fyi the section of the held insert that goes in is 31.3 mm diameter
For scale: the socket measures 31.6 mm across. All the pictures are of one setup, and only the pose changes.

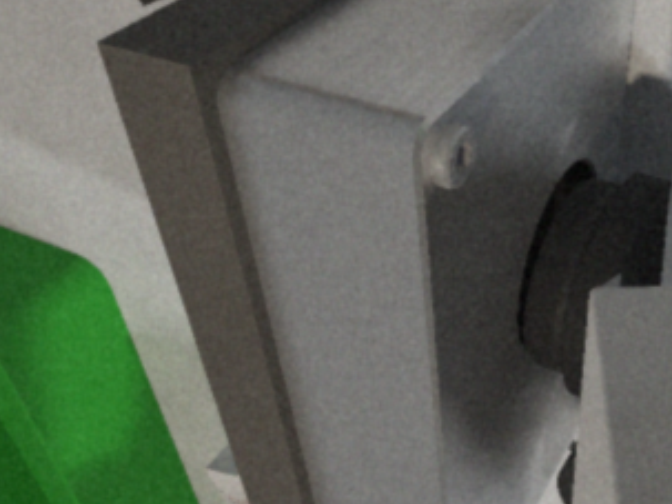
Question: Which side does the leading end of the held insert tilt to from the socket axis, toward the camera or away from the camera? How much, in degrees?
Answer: 0 deg
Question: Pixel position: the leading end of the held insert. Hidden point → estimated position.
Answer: (563, 270)
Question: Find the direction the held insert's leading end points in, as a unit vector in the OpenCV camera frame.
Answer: [-0.90, -0.29, 0.33]

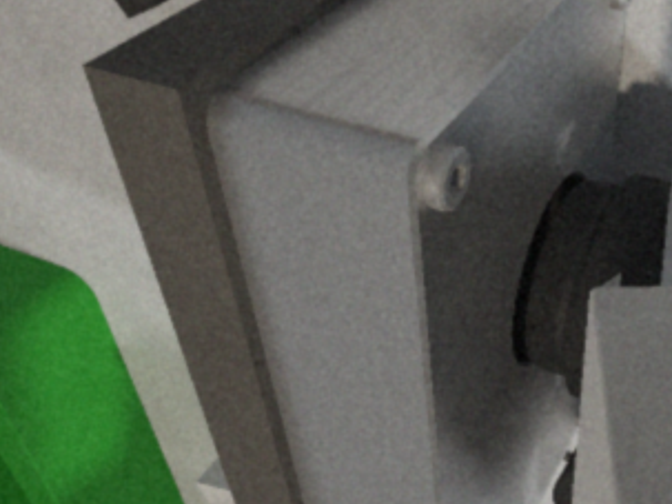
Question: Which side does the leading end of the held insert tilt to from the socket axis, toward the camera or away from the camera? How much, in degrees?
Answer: 0 deg
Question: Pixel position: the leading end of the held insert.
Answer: (562, 272)
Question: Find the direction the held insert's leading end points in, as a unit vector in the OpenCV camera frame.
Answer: [-0.91, -0.27, 0.31]

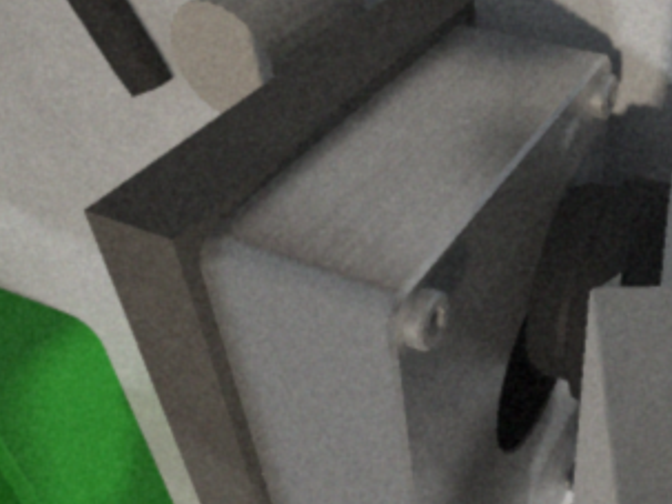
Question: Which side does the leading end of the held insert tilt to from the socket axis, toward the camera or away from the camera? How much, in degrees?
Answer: toward, 1 deg
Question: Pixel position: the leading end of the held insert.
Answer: (561, 276)
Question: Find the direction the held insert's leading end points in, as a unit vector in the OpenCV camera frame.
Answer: [-0.92, -0.25, 0.31]

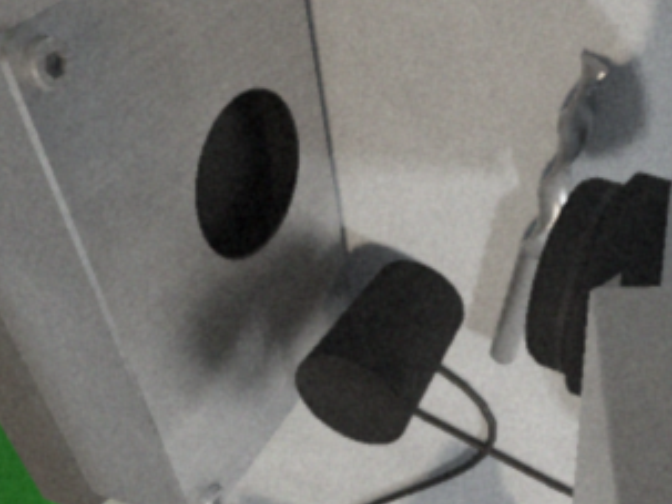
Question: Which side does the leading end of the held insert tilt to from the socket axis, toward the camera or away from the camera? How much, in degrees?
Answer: away, 2 deg
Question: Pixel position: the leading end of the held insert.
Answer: (563, 269)
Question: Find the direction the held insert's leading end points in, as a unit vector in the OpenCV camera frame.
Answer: [-0.91, -0.30, 0.30]

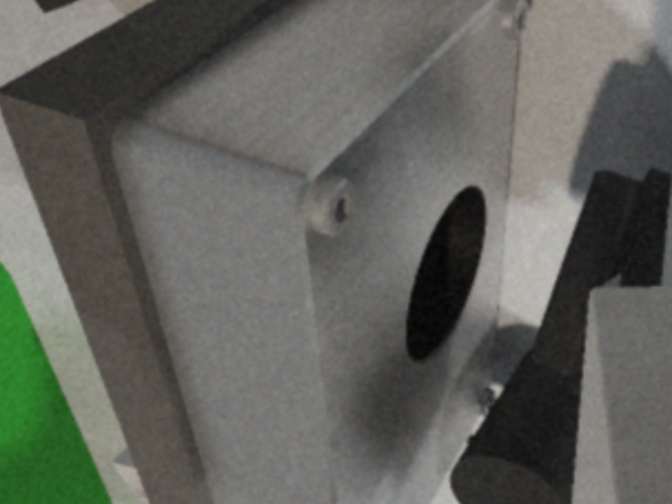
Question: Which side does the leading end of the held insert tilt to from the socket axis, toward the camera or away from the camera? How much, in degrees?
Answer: toward, 12 deg
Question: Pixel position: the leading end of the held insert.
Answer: (563, 263)
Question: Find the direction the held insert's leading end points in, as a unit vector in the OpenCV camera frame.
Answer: [-0.94, -0.33, 0.03]
